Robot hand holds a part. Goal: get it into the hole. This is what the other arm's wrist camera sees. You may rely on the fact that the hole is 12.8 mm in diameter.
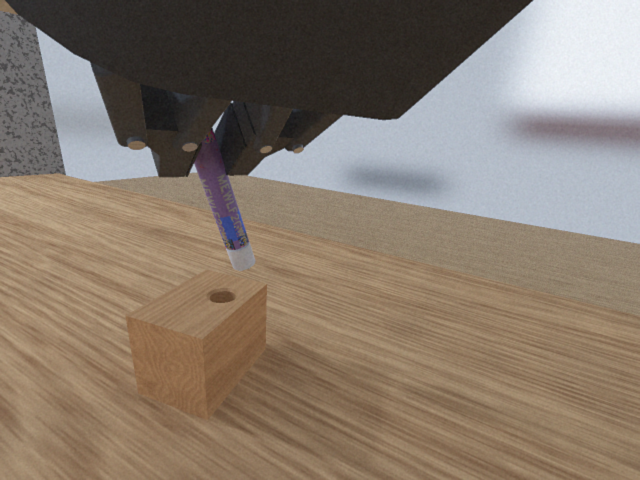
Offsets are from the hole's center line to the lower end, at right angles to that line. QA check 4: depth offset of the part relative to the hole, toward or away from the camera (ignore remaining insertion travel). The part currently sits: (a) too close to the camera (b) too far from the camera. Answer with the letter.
b
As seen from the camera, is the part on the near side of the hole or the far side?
far
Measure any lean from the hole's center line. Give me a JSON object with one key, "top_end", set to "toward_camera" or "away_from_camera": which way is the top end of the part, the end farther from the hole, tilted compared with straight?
{"top_end": "toward_camera"}
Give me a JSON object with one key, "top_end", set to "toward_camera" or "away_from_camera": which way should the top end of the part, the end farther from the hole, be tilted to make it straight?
{"top_end": "away_from_camera"}
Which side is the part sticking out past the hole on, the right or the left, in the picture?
right
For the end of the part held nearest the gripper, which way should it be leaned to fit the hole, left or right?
right
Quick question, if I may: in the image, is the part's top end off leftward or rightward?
It is off 16° leftward.
